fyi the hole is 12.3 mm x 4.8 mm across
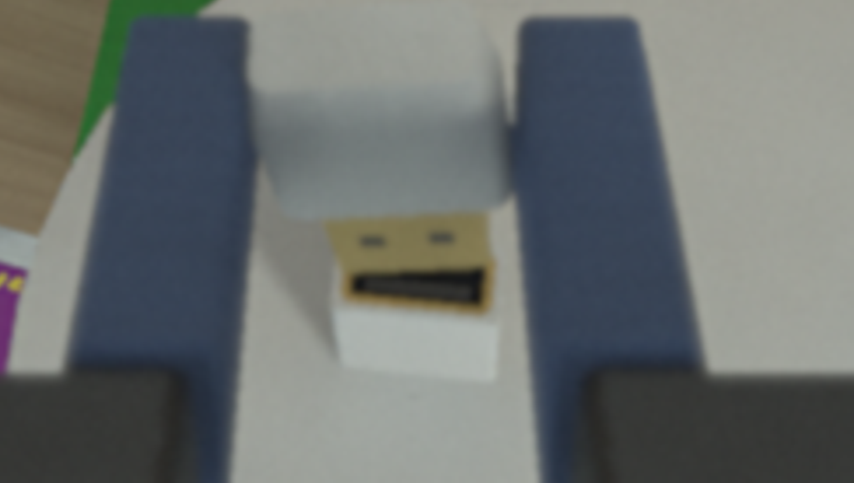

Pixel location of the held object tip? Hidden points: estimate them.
(415, 244)
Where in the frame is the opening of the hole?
(418, 276)
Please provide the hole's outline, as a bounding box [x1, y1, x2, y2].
[348, 246, 487, 308]
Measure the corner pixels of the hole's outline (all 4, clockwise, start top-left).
(355, 246), (487, 259), (483, 308), (348, 294)
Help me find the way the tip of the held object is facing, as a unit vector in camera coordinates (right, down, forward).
[0.13, 0.52, 0.84]
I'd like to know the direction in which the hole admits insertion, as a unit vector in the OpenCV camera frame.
[0.03, 0.50, 0.87]
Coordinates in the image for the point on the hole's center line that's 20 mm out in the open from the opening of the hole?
(416, 182)
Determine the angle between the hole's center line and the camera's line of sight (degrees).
23°
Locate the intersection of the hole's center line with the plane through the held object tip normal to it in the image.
(415, 177)
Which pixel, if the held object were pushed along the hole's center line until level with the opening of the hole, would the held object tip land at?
(418, 338)
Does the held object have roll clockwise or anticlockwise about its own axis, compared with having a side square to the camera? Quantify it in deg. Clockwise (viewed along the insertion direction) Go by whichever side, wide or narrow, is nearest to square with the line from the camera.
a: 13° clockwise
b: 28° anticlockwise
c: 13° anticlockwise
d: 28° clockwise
a
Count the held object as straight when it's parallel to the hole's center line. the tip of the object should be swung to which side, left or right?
left
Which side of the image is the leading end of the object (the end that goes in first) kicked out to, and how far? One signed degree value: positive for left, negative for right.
-6°
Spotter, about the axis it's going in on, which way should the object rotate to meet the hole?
Clockwise
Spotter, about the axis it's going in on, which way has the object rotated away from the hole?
Counterclockwise
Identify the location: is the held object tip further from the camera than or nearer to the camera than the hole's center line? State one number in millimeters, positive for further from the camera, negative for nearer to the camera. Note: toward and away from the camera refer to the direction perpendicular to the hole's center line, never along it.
-5.9
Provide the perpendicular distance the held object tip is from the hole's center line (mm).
5.9 mm
